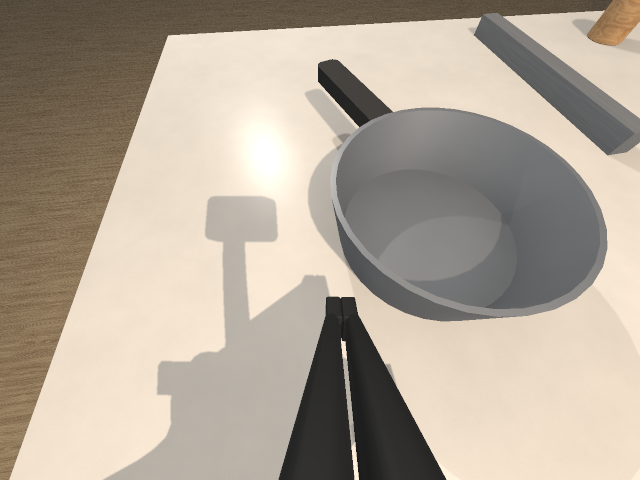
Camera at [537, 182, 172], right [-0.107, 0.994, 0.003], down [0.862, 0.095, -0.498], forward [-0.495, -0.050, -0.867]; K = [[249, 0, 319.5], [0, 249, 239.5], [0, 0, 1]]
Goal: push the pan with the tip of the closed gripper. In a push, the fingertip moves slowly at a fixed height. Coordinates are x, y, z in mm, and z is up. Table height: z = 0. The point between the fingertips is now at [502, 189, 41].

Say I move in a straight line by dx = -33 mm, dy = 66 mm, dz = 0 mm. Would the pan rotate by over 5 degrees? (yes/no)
yes
